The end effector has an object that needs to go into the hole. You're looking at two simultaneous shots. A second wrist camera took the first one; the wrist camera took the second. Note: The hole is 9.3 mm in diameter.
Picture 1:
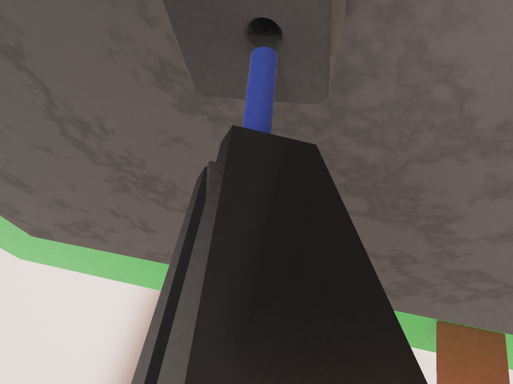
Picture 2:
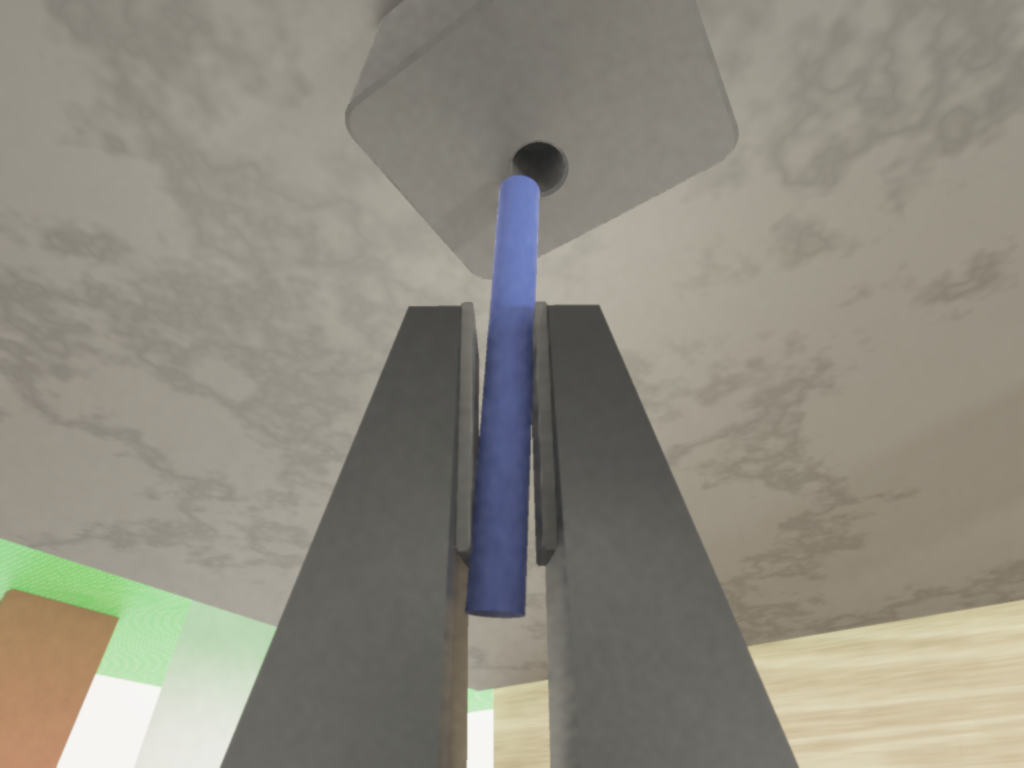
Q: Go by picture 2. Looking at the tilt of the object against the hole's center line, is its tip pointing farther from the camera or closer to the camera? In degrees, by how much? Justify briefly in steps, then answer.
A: If it were straight, the object would be seen about 31° from end-on
It's seen about 42° from end-on
Its back end leans 42 - 31 = 11° farther from the camera, so its tip points closer to the camera
So: 11 degrees closer
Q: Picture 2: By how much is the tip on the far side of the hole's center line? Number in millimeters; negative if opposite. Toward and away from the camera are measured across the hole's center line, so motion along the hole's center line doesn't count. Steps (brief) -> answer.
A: Picture 2: tip at (519, 191), hole at (537, 170)
Picture 1: tip at (264, 56), hole at (263, 36)
Let g be the gap along the axis, d the offset away from picture 2's camera, and s the offset to the right in picture 2
s ≈ -3.4 mm
In picture 2 it looks 3.1 mm out along the axis: 0.49 g + 0.87 d + 0.03 s = 3.1
In picture 1 it looks 4.5 mm out along the axis: 0.61 g + 0.04 d - 0.79 s = 4.5
Solving: g = 2.8 mm, d = 2.1 mm
So: 2.1
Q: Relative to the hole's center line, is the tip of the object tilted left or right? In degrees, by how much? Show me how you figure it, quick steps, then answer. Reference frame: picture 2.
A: Tip at (519, 191)
50 mm back along its center line: (503, 468)
If it were straight, that would be at (530, 430)
The difference has a component of 32.5 px left
At about 8.25 px/mm, that's 32.5 / 8.25 = 3.9 mm
Its back end leans asin(3.9 / 50) = 4° that way, so its tip points right
So: 4 degrees right
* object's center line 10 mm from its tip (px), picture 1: (260, 88)
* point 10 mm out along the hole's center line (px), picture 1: (254, 62)
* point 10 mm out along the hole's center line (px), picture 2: (540, 202)
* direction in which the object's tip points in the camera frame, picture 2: [0.05, -0.88, 0.48]
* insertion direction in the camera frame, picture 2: [-0.02, -0.76, 0.65]
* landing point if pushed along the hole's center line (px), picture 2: (518, 183)
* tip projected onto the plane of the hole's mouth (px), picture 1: (266, 50)
